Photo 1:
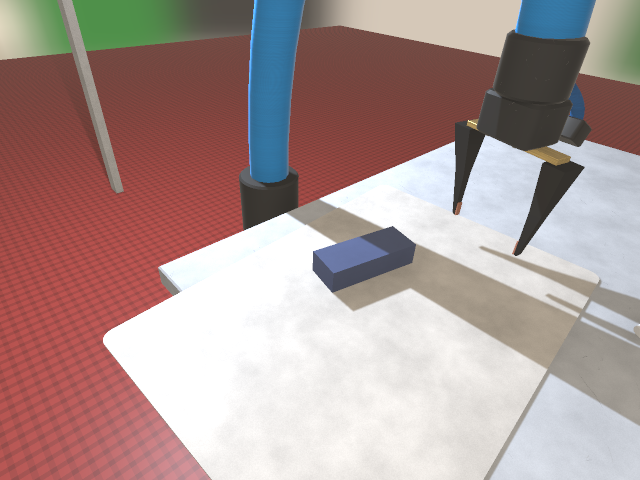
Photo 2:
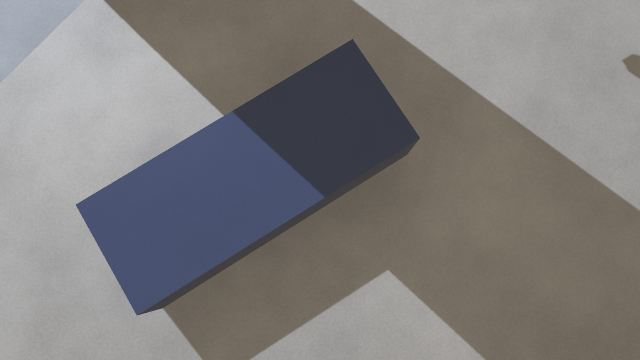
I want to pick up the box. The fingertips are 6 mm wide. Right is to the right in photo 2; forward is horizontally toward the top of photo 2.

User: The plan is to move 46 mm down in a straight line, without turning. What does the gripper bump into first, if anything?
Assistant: The table
